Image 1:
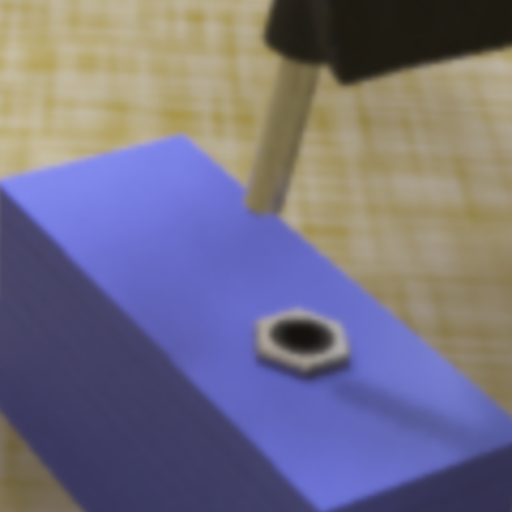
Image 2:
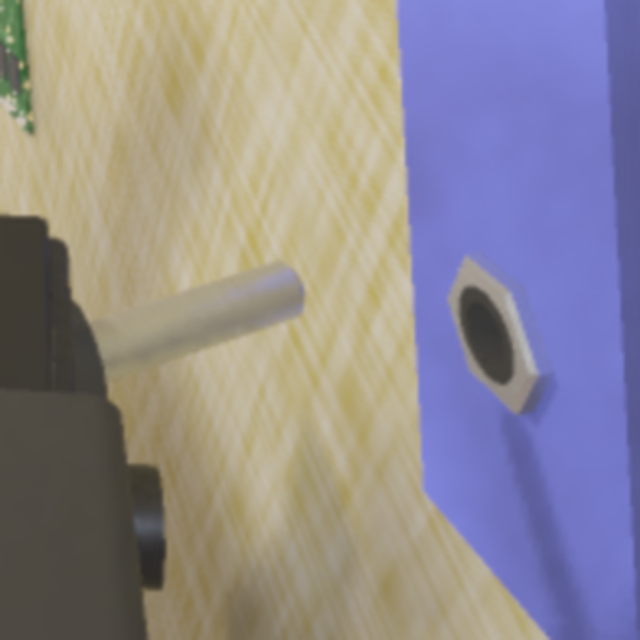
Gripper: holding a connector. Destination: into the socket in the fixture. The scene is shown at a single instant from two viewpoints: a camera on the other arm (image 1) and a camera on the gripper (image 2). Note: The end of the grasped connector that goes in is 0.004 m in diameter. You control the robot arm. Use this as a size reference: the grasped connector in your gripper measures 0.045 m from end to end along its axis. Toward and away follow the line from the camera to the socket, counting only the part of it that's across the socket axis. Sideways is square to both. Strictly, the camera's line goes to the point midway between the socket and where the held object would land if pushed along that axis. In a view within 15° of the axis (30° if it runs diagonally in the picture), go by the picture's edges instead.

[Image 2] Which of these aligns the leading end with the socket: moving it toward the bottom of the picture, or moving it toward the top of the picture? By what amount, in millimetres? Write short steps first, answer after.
Leading end at (294, 286), socket at (486, 334)
Gap along the axis ≈ 13.6 mm
Pushed straight in, it lands at (452, 254)
Its miss has a component of 85.2 px toward the top of the picture
Scale that way ≈ 15.36 px/mm
Offset = 85.2 / 15.36 = 5.5 mm
=> 5.5 mm down
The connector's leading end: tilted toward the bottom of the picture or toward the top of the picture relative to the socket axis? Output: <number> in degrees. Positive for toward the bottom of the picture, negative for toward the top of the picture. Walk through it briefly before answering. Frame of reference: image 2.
Leading end at (294, 286)
10 mm back along its center line: (179, 324)
If it were straight, that would be at (172, 310)
The difference has a component of 15.5 px toward the bottom of the picture
At about 15.66 px/mm, that's 15.5 / 15.66 = 1.0 mm
Its rear end leans asin(1.0 / 10) = 6° that way, so its leading end points toward the top of the picture
=> -6
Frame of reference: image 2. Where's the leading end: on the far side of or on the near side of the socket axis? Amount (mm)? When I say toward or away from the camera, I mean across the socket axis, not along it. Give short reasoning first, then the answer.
Image 2: leading end at (294, 286), socket at (486, 334)
Image 1: leading end at (261, 210), socket at (302, 336)
Let g be the gap along the axis, d the offset away from image 2's camera, and s the offset downward in image 2
s ≈ -5.5 mm
In image 2 it looks 12.3 mm out along the axis: 0.88 g + 0.48 d + 0.01 s = 12.3
In image 1 it looks 11.6 mm out along the axis: 0.82 g - 0.55 d - 0.16 s = 11.6
Solving: g = 13.6 mm, d = 0.8 mm
=> 0.8 mm to the far side
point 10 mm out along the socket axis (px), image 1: (313, 253)
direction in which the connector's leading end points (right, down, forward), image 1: [-0.18, 0.84, 0.52]
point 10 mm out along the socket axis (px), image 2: (367, 359)
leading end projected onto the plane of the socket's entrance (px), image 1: (248, 324)
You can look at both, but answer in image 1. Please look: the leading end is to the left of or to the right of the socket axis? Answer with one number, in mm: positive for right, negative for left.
-5.6
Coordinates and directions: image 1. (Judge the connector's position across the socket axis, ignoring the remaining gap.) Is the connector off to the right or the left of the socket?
It's off to the left.
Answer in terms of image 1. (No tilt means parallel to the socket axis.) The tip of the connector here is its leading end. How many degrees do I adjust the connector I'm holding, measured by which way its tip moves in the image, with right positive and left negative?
7°
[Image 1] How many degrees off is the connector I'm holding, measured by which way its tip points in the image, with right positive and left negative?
-7°
